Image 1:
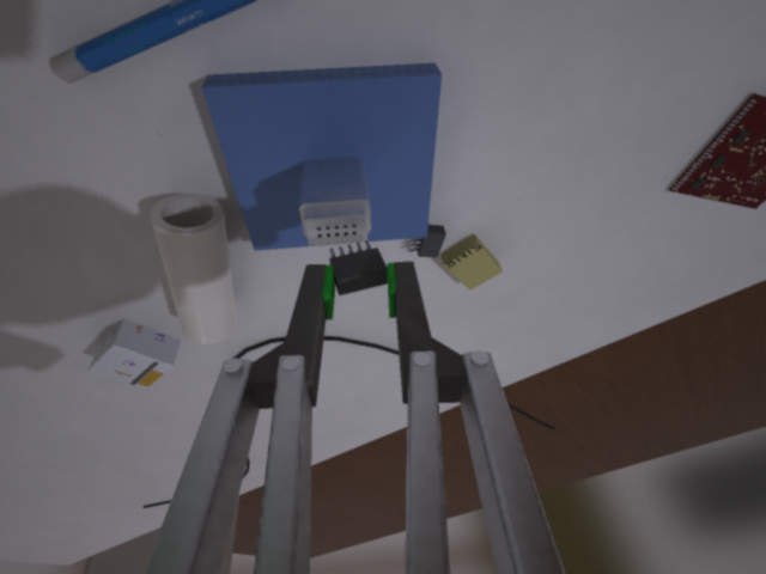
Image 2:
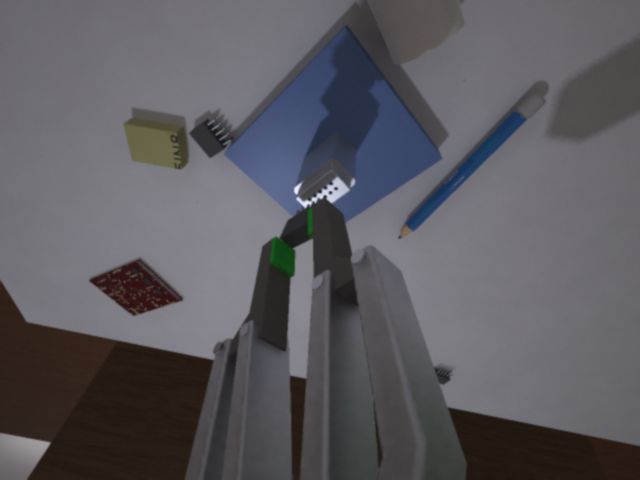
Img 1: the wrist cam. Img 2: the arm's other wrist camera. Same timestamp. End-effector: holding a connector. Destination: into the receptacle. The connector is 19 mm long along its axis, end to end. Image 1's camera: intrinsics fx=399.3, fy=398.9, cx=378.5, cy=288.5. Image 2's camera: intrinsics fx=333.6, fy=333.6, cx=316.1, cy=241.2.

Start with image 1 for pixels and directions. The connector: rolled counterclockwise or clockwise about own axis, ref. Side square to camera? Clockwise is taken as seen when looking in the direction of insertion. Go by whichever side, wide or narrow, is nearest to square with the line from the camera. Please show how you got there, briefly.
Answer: Across its leading end, its midline runs from (330, 253) to (368, 244)
Square to the camera, that would run from (331, 256) to (367, 241)
So it's rolled about 13° clockwise
=> Clockwise
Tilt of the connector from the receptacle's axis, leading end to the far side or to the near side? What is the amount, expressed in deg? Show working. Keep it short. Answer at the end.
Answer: Leading end at (349, 249)
10 mm back along its center line: (356, 265)
If it were straight, that would be at (350, 266)
The difference has a component of 0.2 px to the near side
At about 1.96 px/mm, that's 0.2 / 1.96 = 0.1 mm
Its back end leans asin(0.1 / 10) = 1° that way, so its leading end points to the far side
=> 1 degree to the far side
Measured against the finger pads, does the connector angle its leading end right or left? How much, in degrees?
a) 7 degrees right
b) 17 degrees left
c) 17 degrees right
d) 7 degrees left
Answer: b
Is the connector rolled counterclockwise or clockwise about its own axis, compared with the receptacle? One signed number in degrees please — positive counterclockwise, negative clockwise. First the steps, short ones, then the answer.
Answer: Across its leading end, its midline runs from (330, 253) to (368, 244)
Matched to the receptacle, that would run from (330, 253) to (368, 244)
So it's rolled about 0°
=> 0
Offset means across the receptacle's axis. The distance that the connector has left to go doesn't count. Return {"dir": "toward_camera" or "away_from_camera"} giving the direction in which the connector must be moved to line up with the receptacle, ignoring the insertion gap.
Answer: {"dir": "toward_camera"}
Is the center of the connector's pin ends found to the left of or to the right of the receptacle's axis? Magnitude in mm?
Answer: 4.5 mm right
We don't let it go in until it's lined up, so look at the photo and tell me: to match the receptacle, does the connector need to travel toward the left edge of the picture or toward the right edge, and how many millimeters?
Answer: Toward the left edge, 4.5 mm
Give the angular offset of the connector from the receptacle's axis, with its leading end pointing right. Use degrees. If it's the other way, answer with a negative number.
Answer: -12
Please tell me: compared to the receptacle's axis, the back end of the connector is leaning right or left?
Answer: Right
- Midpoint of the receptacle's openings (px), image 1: (336, 231)
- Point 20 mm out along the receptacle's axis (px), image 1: (338, 265)
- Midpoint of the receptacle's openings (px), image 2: (322, 194)
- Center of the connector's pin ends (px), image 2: (311, 207)
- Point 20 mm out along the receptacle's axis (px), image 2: (318, 218)
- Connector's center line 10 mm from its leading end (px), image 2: (305, 222)
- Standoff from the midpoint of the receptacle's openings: 9.3 mm
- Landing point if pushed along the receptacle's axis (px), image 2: (313, 196)
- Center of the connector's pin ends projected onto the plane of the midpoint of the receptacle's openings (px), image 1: (348, 234)
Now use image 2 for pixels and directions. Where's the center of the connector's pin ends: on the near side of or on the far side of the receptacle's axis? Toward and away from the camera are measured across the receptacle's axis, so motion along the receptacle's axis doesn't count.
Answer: Far side
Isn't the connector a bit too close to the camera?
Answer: No
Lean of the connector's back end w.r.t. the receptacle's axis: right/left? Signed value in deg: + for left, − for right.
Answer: +7
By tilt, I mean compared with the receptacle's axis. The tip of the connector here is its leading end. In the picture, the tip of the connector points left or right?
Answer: right
